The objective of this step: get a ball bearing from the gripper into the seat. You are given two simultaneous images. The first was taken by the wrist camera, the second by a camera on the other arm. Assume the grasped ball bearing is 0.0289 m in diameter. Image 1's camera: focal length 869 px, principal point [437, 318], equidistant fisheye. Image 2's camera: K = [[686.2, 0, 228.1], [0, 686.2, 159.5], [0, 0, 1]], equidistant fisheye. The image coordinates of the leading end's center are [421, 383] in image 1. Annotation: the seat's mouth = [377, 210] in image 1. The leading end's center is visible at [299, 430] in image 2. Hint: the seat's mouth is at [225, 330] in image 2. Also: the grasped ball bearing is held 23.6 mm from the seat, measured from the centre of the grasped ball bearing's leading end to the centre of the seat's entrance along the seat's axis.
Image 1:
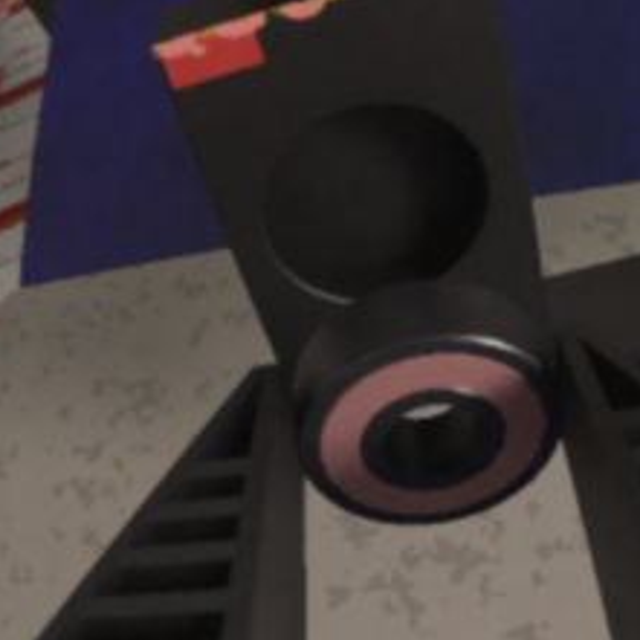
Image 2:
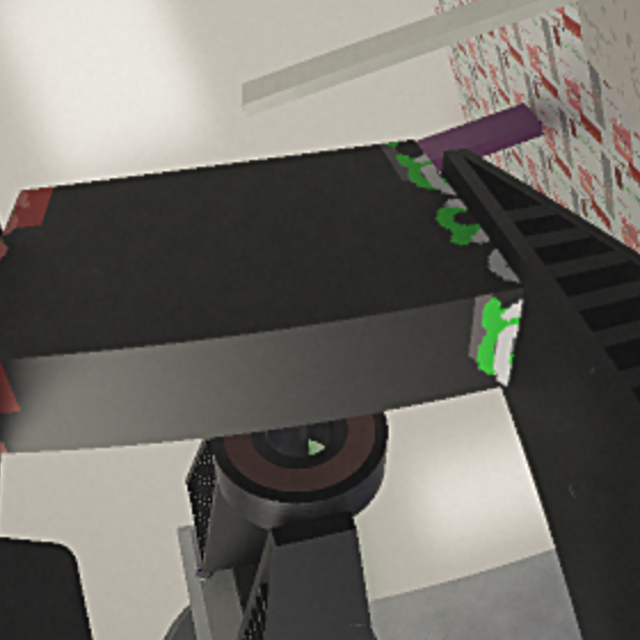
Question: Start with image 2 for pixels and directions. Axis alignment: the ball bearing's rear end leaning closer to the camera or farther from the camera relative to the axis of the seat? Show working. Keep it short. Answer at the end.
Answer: Leading end at [299, 430]
10 mm back along its center line: [300, 465]
If it were straight, that would be at [301, 467]
The difference has a component of 2.0 px farther from the camera
At about 4.43 px/mm, that's 2.0 / 4.43 = 0.5 mm
Its rear end leans asin(0.5 / 10) = 3° that way, so its leading end points closer to the camera
=> Farther
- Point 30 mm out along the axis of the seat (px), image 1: [418, 359]
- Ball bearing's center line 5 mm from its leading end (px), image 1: [427, 413]
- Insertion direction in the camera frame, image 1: [-0.19, -0.61, 0.77]
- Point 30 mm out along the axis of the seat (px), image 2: [245, 464]
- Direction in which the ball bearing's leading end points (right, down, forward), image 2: [-0.10, -0.88, -0.47]
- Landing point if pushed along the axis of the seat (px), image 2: [291, 319]
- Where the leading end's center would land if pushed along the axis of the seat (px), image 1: [390, 267]
